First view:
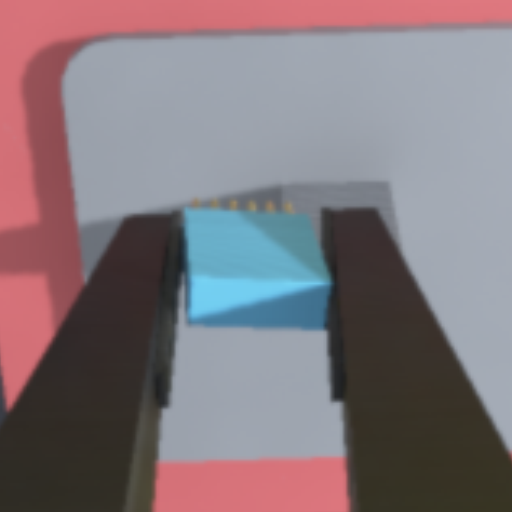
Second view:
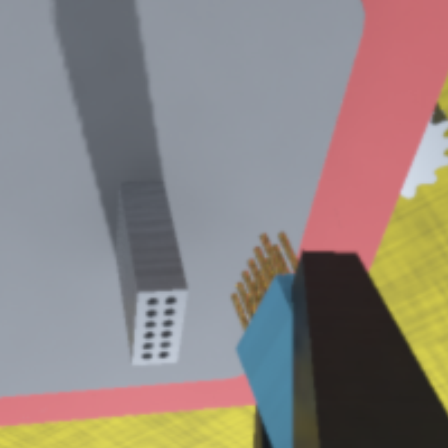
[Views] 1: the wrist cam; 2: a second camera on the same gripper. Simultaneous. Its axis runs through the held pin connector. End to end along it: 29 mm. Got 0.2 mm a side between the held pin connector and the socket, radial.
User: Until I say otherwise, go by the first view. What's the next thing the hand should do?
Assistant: Tilt the held pin connector's back end 6 deg left and 8 deg to the far side, pivoting on its tip. Turn it 7 deg counterclockwise, as seen from its back end. Shift the held pin connector 14.1 mm right and 11.7 mm to the far side. Then guide it straight in.
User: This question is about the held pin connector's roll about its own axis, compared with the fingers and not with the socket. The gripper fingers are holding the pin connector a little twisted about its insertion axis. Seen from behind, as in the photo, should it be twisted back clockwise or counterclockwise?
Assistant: Counterclockwise
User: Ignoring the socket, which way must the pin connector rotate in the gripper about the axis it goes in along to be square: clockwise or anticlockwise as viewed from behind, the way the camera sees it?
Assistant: anticlockwise
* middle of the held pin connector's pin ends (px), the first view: [241, 212]
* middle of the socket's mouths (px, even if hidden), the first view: [343, 276]
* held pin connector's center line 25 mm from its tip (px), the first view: [256, 289]
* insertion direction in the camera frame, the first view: [-0.02, -0.42, 0.91]
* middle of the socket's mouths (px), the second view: [158, 329]
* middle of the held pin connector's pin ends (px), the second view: [256, 265]
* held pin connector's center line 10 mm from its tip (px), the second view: [283, 329]
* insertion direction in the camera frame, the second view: [-0.13, -0.74, 0.66]
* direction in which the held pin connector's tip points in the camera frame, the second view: [-0.25, -0.79, 0.55]
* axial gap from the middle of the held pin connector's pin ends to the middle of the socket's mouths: 1.4 mm
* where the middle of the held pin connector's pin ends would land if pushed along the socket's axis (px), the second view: [254, 258]
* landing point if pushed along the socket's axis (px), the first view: [241, 207]
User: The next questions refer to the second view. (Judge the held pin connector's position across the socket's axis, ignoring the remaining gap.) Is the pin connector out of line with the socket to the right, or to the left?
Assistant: right
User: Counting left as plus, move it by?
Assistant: 15.0 mm
